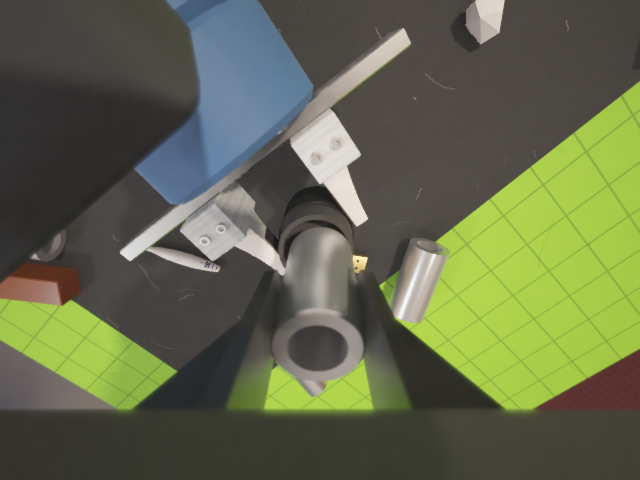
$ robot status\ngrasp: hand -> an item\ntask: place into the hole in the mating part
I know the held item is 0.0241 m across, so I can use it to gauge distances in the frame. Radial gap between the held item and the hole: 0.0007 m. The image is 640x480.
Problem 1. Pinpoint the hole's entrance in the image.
(316, 251)
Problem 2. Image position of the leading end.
(320, 255)
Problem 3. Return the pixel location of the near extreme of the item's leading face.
(320, 227)
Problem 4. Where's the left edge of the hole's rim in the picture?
(283, 251)
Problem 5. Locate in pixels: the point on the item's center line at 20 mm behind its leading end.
(319, 285)
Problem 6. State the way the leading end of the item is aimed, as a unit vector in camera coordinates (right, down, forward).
[0.02, -0.44, 0.90]
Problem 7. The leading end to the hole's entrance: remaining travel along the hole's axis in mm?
1 mm
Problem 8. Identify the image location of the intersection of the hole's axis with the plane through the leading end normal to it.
(316, 252)
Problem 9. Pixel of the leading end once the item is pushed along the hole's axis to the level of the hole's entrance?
(320, 254)
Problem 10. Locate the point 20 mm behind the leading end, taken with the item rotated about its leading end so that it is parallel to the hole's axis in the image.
(320, 281)
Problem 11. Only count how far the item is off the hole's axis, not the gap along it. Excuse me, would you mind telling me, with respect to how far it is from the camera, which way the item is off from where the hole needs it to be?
Too far from the camera
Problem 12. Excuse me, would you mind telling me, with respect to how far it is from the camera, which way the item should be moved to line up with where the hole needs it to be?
Nearer the camera
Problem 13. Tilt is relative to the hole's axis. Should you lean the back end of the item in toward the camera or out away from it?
toward
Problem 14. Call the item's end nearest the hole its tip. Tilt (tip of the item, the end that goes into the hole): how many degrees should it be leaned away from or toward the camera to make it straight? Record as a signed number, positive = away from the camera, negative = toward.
3.8°
